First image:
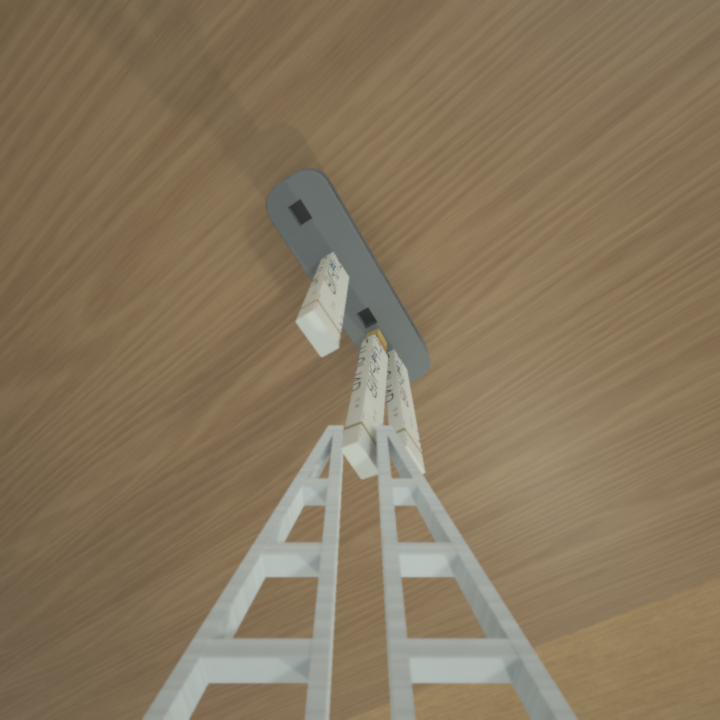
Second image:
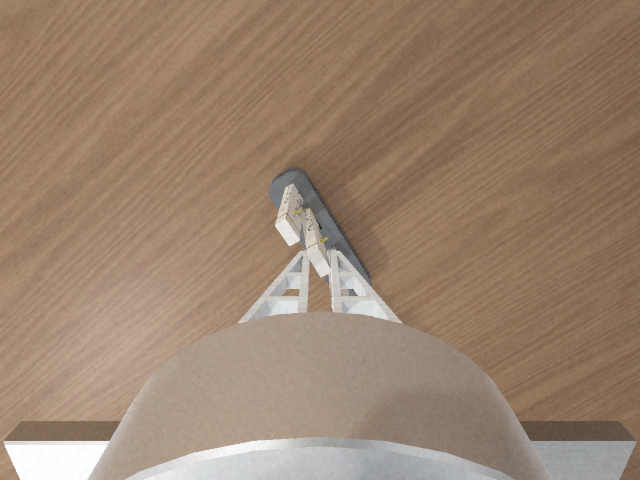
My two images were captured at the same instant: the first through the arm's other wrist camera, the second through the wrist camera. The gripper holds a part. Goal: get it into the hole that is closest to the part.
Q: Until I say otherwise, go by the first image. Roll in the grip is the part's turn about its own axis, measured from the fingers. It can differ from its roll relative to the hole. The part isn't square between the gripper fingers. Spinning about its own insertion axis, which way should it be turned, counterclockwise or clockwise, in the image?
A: clockwise
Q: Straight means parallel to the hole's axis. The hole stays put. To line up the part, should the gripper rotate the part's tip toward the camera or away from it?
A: Rotate the tip 2° away from the camera.
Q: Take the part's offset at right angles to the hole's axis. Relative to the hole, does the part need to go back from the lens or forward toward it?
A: Forward toward the lens, 9 mm.
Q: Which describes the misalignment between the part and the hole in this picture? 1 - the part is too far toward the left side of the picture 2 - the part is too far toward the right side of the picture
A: 2
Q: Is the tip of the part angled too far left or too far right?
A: Too far right
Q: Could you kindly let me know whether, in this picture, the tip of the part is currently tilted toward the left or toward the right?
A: The tip is tilted toward the right.
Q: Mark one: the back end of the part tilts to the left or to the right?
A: left
